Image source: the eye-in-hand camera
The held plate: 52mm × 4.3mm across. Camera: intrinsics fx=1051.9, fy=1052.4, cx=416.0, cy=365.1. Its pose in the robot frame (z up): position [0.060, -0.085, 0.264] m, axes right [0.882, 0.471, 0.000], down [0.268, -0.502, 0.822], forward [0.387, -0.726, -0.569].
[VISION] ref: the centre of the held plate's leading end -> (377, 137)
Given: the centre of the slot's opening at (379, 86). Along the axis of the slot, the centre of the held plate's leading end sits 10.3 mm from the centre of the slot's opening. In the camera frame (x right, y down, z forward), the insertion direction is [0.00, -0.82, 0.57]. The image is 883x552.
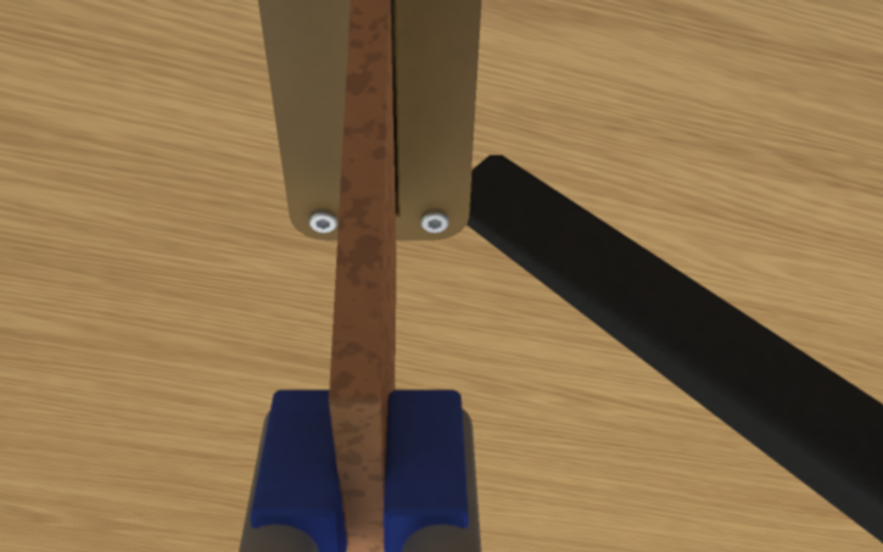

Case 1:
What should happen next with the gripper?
It's lined up and straight, so push it straight in.

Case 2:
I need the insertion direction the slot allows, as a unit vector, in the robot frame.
[0.00, 0.00, -1.00]

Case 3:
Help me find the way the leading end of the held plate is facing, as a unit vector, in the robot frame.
[0.00, 0.00, -1.00]

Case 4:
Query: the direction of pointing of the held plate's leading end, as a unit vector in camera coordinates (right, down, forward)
[0.00, -0.82, 0.57]

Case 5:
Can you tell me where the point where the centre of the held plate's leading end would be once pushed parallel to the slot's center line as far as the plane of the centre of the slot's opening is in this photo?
(379, 85)

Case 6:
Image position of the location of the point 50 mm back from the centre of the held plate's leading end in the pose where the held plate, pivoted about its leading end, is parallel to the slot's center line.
(368, 461)
